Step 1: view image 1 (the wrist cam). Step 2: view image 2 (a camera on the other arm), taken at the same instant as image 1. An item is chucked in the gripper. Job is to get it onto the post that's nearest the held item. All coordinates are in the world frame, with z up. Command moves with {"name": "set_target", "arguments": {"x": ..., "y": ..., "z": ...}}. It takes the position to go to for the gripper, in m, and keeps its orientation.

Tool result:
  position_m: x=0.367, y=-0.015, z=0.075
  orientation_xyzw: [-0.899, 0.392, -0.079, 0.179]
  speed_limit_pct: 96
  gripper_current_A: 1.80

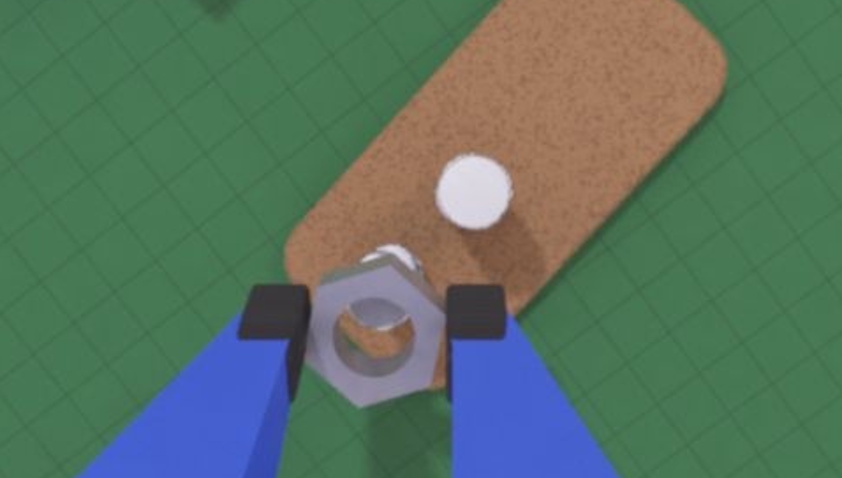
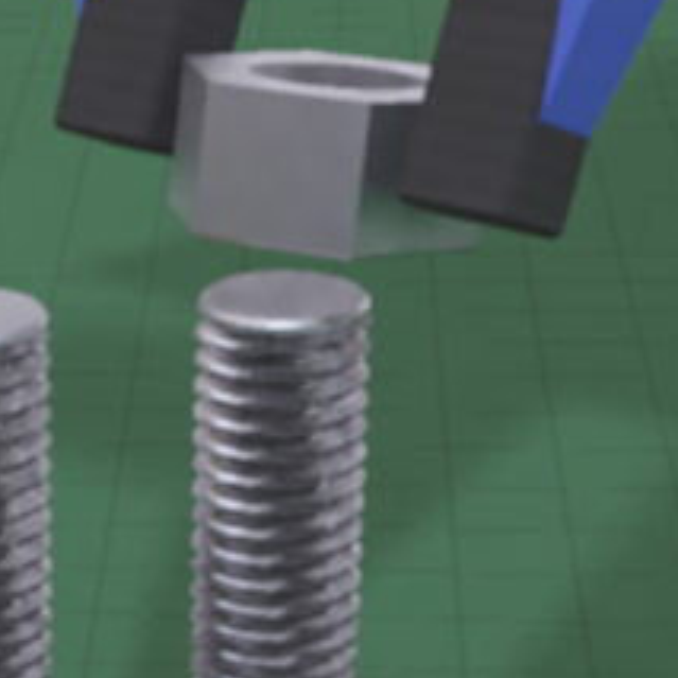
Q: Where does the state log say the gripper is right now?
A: x=0.367, y=-0.015, z=0.075
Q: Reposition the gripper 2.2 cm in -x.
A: {"name": "set_target", "arguments": {"x": 0.345, "y": -0.015, "z": 0.075}}
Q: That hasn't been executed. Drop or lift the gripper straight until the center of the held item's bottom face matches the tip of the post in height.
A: {"name": "set_target", "arguments": {"x": 0.367, "y": -0.015, "z": 0.071}}
